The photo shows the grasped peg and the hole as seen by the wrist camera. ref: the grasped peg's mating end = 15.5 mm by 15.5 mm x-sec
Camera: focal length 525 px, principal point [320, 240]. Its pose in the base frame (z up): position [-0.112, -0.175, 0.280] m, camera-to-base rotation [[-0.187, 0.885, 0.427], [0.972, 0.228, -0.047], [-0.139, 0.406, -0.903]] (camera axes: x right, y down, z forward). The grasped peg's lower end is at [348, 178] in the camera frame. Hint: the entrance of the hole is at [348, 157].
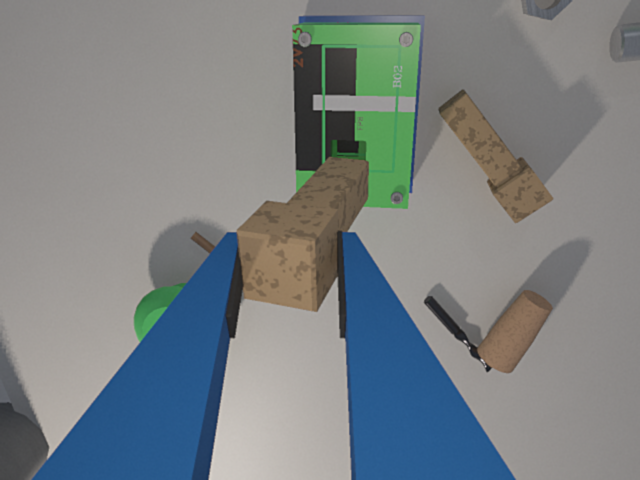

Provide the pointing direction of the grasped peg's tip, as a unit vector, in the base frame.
[-0.12, 0.17, -0.98]

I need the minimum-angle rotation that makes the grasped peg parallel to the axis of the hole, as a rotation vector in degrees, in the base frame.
[-10, -7, 0]

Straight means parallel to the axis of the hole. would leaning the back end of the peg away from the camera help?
no

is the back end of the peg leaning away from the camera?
yes

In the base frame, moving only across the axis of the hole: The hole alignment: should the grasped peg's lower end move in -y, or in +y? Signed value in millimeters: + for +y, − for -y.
-3.2

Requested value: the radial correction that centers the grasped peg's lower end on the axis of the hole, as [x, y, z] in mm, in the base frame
[5.6, -3.2, 0.0]

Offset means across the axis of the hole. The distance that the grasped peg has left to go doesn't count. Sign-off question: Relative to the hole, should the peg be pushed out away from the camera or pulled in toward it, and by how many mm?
Out away from the camera, 5.9 mm

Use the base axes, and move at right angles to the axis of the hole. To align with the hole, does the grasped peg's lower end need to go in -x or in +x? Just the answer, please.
+x

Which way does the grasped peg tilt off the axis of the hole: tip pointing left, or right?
Right

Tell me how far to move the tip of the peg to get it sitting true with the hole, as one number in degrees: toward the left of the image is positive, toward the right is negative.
9°

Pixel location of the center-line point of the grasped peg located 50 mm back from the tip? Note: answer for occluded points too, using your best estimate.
[301, 240]

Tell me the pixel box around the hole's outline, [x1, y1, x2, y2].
[330, 139, 366, 175]

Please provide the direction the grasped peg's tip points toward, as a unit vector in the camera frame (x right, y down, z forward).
[0.32, -0.46, 0.83]

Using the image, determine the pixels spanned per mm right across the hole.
2.2

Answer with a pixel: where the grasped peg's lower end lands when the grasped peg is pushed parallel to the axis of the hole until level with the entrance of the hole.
[357, 147]

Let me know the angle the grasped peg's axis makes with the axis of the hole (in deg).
12°
